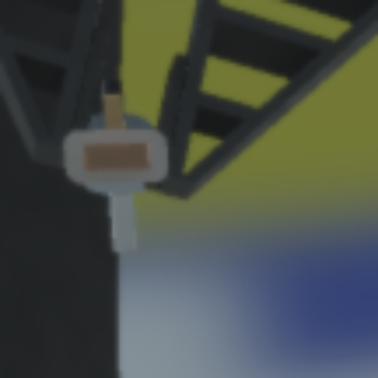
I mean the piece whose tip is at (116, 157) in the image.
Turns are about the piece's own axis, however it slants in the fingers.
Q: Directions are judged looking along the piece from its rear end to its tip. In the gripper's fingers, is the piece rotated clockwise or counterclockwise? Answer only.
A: Clockwise

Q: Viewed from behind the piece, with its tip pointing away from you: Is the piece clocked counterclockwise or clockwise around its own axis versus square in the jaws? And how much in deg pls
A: Clockwise, 16.8°

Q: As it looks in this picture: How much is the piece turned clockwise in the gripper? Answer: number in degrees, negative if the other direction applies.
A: -16.8
